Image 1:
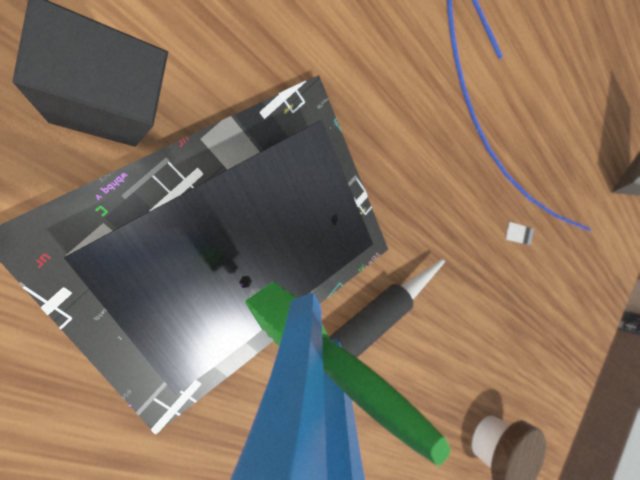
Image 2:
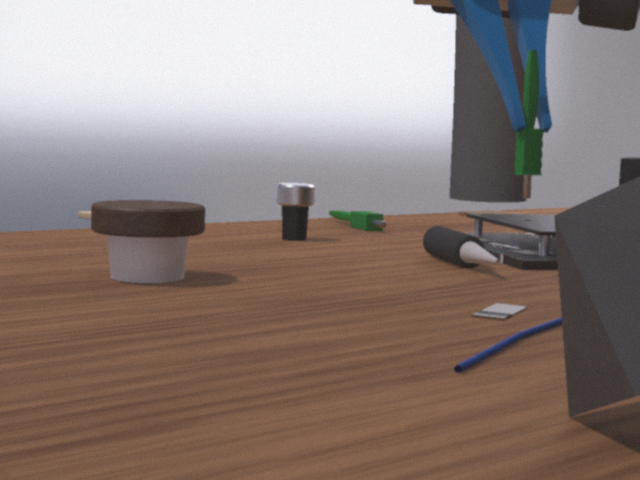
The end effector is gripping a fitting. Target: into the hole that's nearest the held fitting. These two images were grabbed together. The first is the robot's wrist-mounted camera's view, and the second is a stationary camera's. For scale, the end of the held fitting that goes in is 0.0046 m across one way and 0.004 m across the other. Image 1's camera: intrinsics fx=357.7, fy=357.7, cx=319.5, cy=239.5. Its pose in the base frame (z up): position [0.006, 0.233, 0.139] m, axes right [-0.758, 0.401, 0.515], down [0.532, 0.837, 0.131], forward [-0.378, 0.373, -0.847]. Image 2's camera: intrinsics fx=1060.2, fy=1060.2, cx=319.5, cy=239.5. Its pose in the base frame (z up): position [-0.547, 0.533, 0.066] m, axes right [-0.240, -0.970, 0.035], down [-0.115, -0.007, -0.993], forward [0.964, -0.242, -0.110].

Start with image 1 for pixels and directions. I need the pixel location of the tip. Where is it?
(254, 294)
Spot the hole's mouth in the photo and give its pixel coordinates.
(245, 281)
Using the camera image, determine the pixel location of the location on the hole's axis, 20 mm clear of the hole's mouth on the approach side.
(267, 296)
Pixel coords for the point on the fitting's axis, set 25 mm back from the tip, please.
(285, 319)
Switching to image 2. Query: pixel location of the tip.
(527, 198)
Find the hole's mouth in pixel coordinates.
(527, 220)
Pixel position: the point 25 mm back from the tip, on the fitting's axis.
(528, 152)
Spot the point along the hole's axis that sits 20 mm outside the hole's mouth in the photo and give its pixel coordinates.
(530, 183)
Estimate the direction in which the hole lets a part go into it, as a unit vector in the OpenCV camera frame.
[-0.04, 0.99, 0.11]
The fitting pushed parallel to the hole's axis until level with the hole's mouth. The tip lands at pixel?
(525, 220)
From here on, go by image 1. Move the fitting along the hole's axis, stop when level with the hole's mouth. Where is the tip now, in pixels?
(242, 285)
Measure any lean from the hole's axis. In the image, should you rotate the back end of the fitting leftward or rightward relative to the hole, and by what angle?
Rightward, 1.8°
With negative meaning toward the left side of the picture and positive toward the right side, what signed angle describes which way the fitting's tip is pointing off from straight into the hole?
+1.8°
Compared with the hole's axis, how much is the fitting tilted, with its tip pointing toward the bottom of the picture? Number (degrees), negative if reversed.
-1.0
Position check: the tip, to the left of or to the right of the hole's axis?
Left
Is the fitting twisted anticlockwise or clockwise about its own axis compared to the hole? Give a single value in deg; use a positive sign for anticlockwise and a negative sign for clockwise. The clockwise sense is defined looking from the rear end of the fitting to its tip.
0.0
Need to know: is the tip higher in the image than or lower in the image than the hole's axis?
Lower
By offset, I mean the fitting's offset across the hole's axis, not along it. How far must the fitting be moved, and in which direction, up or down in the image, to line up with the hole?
1.2 mm up
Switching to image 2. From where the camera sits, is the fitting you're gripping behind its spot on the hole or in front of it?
Behind
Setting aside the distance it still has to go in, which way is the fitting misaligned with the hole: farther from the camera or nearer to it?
Farther
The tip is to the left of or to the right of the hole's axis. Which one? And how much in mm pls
Left, 1.2 mm
